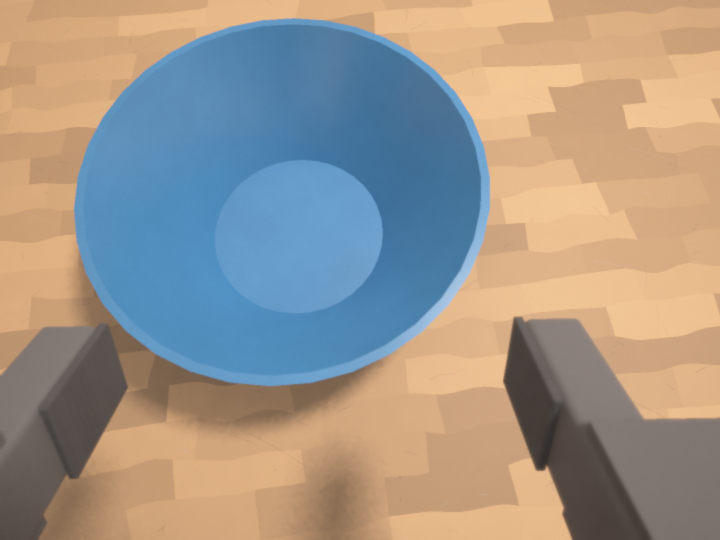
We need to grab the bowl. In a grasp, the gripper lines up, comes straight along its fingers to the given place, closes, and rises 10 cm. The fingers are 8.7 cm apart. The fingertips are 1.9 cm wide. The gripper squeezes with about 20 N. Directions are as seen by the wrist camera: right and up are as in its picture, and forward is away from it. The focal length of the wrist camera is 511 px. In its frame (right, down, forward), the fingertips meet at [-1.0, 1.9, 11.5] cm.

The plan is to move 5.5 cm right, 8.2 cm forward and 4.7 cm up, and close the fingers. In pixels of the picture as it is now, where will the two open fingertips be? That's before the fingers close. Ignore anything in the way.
[363, 196] and [588, 193]

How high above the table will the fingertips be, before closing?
5.8 cm

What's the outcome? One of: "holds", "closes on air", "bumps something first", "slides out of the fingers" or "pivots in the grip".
pivots in the grip

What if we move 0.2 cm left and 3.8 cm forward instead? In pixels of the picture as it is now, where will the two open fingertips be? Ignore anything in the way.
[173, 334] and [463, 329]

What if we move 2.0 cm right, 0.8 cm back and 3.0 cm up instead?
[195, 216] and [613, 210]

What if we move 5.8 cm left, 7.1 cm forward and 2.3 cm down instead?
[51, 385] and [291, 381]

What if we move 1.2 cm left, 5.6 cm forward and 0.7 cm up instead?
[162, 306] and [423, 302]

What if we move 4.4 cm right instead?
[317, 355] and [704, 349]

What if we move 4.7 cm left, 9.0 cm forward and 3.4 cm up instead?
[108, 233] and [325, 229]

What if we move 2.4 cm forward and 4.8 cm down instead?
[160, 519] and [482, 514]
